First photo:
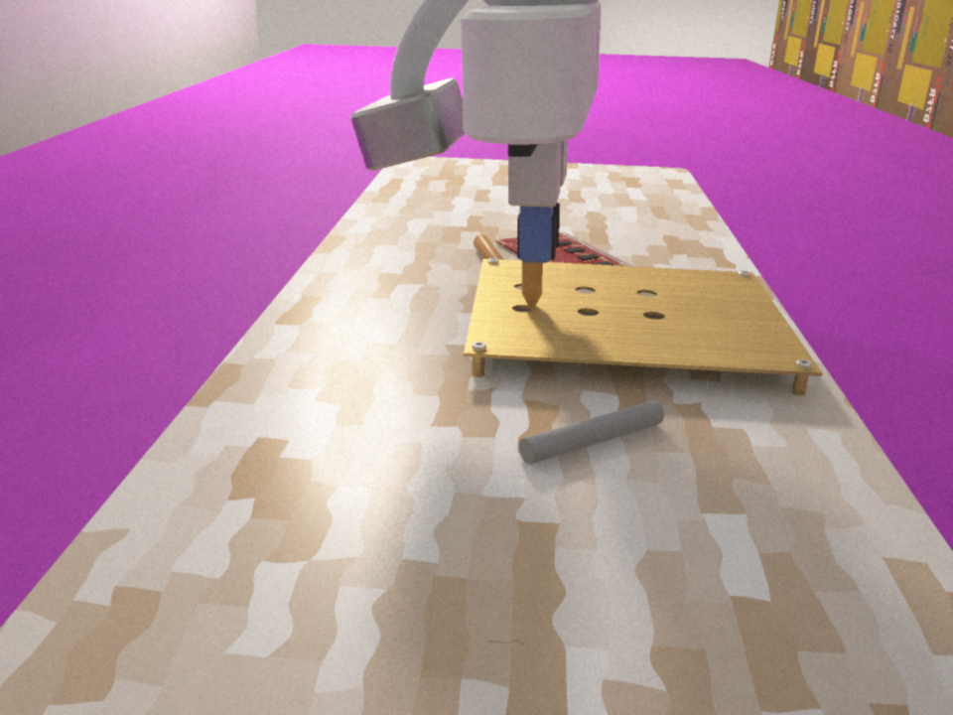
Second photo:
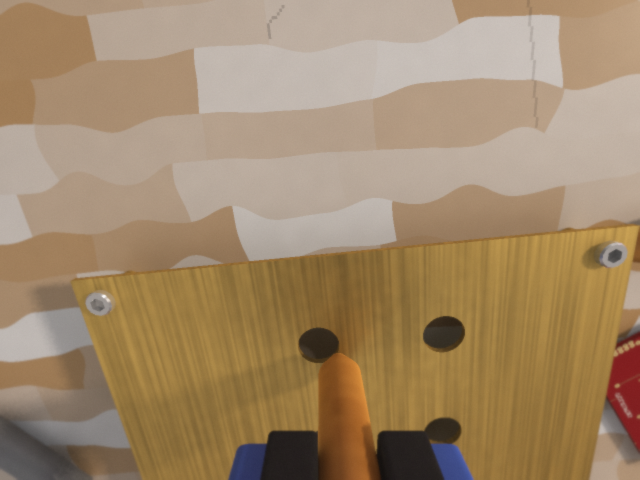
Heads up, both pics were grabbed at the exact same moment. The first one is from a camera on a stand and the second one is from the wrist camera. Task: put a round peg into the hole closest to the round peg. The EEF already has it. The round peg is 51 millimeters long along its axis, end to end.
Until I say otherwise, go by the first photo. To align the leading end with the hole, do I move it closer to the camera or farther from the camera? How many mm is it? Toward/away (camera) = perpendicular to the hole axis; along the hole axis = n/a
Closer, 4.2 mm
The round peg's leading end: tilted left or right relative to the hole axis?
Right
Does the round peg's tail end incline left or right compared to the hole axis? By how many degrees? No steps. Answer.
Left, 3°
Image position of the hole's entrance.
(522, 308)
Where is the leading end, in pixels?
(531, 305)
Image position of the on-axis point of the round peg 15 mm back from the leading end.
(532, 273)
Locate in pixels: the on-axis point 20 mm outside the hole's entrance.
(525, 265)
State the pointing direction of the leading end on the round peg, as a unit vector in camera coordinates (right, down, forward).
[0.02, 0.91, 0.40]
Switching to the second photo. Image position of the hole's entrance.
(318, 345)
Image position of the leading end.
(338, 359)
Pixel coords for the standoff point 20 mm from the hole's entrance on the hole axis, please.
(318, 416)
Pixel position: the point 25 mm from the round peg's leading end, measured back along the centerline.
(347, 456)
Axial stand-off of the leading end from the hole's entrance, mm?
0.2 mm
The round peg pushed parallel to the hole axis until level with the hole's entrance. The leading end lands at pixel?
(338, 358)
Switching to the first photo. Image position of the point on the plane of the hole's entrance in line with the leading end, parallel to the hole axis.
(531, 305)
